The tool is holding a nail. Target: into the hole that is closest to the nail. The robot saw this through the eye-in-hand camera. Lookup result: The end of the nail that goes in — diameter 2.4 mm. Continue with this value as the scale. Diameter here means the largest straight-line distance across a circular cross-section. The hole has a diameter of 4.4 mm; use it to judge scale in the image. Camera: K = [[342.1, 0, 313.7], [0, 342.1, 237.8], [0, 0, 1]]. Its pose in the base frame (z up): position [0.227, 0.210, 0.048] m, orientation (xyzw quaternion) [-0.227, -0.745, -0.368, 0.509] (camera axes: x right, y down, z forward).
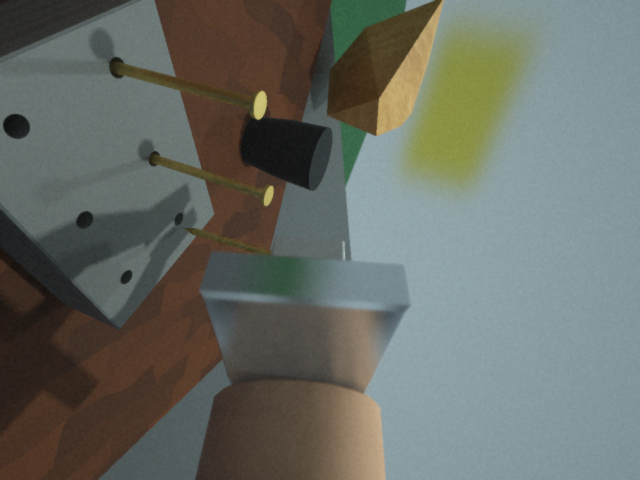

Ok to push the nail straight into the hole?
No. Swing the nail's tail end 3° down in the image, pivoting on its tip. Move the nail 2 mm up in the image and 3 mm toward the camera. Then push it straight in.
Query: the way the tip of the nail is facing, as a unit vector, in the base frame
[0.06, 0.01, -1.00]
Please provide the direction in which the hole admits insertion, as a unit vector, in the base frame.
[0.00, 0.00, -1.00]
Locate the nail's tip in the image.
(184, 228)
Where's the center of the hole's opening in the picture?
(178, 219)
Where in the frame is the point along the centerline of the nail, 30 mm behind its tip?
(266, 252)
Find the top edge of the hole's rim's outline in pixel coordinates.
(181, 213)
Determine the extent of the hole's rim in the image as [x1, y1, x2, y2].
[174, 212, 183, 225]
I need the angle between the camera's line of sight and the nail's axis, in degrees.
59°
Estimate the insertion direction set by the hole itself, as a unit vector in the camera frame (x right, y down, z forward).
[-0.92, -0.32, 0.21]
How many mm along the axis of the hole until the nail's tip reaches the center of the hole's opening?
2 mm
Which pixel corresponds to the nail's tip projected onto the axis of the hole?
(183, 220)
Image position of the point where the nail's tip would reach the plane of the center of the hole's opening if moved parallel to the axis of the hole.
(180, 227)
